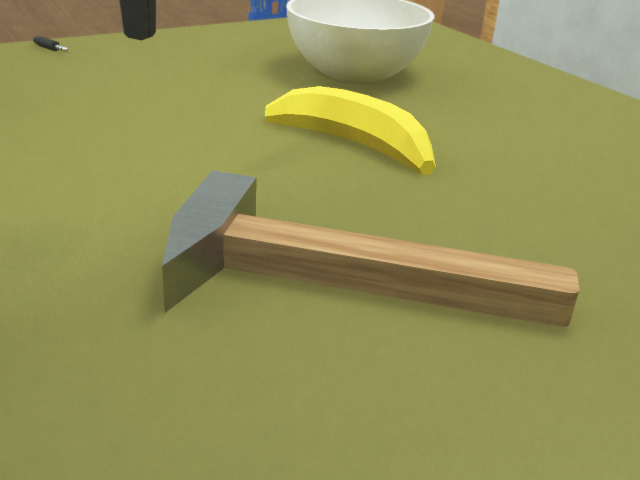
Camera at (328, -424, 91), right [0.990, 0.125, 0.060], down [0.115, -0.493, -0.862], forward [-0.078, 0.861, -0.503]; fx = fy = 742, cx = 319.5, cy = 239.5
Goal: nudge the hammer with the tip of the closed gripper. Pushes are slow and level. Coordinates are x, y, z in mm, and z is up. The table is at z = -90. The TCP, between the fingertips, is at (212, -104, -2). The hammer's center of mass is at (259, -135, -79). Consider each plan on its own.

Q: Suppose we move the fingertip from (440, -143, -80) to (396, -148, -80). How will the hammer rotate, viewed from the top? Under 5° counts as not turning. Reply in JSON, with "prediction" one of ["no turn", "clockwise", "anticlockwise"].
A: {"prediction": "no turn"}

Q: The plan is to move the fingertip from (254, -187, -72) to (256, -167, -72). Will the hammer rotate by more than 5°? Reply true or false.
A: false
